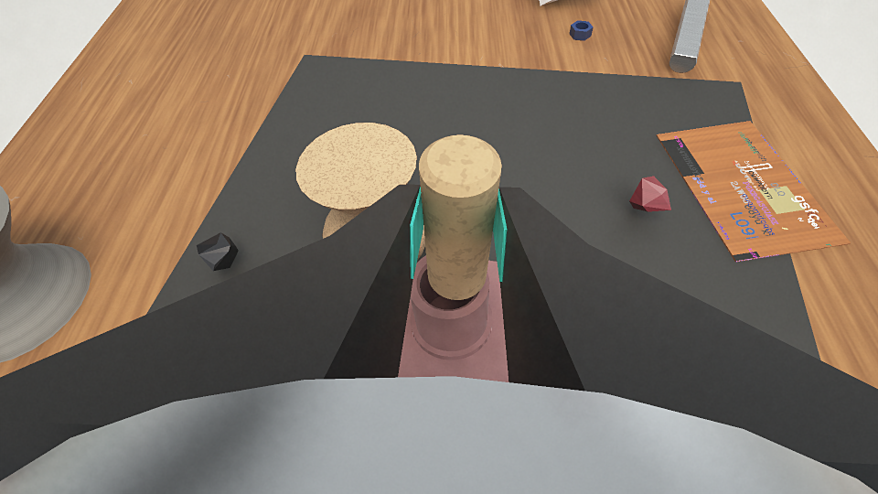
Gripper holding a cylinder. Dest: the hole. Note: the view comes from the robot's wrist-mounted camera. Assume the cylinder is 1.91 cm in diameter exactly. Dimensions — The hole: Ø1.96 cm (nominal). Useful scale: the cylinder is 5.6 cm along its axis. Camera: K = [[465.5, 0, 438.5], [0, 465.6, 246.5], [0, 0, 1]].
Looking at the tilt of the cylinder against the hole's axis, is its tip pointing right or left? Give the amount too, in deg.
2° left
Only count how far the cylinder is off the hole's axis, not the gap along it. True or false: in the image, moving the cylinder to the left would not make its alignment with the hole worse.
True
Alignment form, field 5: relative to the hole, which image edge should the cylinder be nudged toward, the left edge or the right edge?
Left edge
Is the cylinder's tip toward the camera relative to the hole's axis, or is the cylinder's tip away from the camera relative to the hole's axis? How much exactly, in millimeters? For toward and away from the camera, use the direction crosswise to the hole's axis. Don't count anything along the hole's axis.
0 mm
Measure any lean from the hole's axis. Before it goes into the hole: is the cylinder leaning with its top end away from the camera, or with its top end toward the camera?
toward
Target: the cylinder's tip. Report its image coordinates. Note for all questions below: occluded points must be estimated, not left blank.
x=456, y=276
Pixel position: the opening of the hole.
x=448, y=282
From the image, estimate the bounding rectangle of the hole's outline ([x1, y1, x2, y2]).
[419, 258, 477, 308]
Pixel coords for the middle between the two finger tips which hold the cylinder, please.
x=458, y=207
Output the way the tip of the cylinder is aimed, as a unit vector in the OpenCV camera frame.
[0.02, 0.53, 0.85]
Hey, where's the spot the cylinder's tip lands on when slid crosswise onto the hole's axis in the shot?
x=448, y=277
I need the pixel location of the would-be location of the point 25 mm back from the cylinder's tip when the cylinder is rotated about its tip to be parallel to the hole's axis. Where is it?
x=454, y=230
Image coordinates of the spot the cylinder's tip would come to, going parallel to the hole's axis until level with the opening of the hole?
x=457, y=280
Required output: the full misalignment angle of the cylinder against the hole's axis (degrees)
4
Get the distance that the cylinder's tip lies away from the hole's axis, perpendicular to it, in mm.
3
